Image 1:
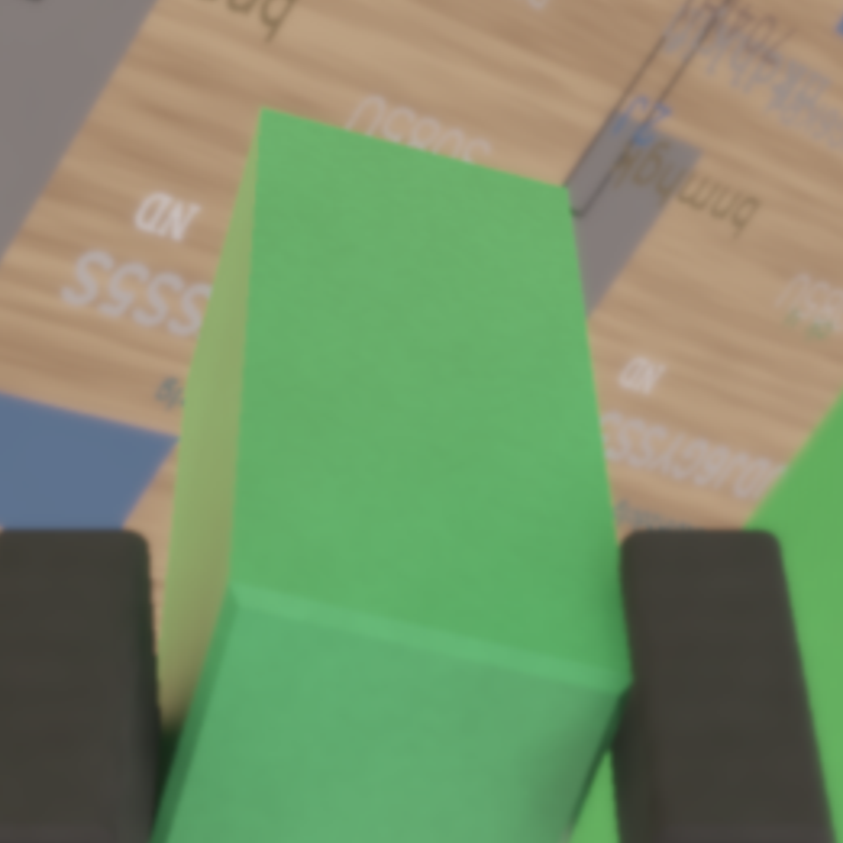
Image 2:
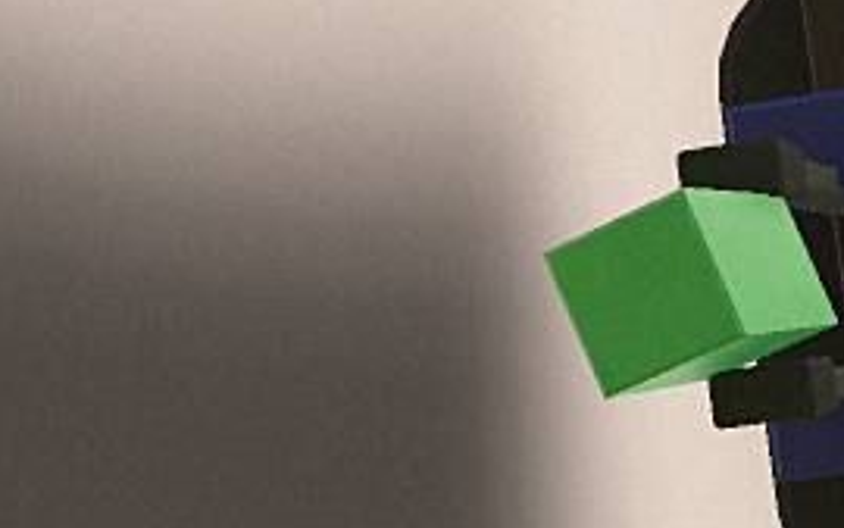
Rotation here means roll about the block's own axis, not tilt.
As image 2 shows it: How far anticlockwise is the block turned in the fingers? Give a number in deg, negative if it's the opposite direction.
16
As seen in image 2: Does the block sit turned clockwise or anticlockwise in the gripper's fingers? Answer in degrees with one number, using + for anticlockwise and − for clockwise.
16
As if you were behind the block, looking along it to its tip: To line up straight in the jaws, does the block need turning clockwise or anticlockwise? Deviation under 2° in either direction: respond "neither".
anticlockwise
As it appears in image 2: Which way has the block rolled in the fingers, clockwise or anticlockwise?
anticlockwise
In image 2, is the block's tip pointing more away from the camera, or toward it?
toward
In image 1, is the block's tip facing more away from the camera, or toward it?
away
